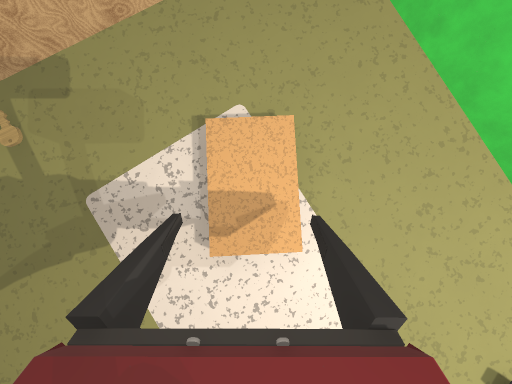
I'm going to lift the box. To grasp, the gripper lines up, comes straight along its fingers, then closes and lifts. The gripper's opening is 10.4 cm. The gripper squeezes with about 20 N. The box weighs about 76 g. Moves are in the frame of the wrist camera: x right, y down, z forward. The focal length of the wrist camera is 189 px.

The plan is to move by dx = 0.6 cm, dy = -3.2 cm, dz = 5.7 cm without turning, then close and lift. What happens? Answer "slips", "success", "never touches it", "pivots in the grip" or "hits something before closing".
success

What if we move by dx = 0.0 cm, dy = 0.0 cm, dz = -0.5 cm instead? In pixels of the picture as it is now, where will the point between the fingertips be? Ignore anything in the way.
(246, 219)

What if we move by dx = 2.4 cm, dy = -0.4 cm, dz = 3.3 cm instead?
(273, 209)

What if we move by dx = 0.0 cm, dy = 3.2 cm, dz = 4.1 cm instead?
(248, 244)

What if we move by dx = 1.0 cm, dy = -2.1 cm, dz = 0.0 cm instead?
(259, 192)

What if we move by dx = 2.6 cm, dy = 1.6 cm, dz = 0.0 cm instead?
(278, 238)

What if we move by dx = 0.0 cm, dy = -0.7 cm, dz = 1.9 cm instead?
(247, 207)

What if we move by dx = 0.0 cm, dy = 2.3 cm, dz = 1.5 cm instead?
(247, 241)
